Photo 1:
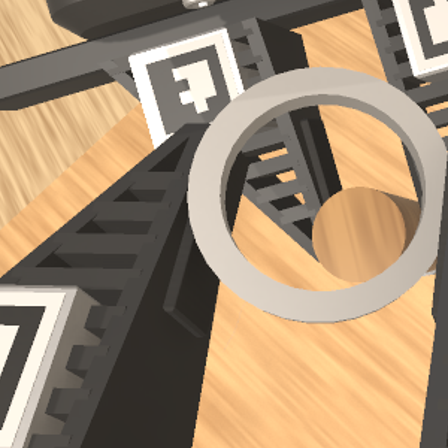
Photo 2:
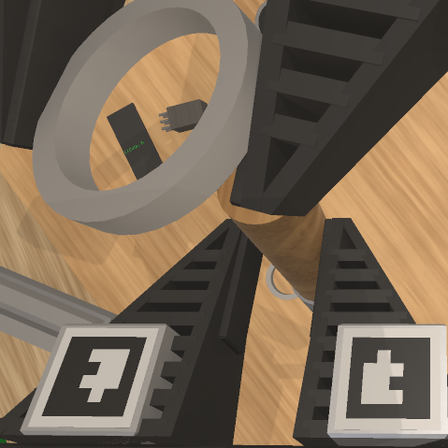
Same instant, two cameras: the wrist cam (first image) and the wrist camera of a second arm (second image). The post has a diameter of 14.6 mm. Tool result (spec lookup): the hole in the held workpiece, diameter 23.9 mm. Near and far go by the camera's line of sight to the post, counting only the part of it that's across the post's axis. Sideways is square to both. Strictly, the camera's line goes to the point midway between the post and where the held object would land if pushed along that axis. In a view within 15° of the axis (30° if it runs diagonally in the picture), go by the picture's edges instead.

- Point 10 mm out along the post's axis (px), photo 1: x=338, y=233
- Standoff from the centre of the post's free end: 23.9 mm
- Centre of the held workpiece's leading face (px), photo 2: x=164, y=115
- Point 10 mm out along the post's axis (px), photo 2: x=239, y=152
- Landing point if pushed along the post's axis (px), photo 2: x=236, y=202
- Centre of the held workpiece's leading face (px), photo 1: x=326, y=196
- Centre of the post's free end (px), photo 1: x=358, y=234
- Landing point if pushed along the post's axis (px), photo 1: x=375, y=206
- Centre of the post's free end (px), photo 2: x=260, y=184
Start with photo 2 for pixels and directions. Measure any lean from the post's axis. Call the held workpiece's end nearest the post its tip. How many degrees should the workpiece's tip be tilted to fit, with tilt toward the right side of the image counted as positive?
-16°
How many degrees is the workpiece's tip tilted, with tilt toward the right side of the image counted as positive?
16°
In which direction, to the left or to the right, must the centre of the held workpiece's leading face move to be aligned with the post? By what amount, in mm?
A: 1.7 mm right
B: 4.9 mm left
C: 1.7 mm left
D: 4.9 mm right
D
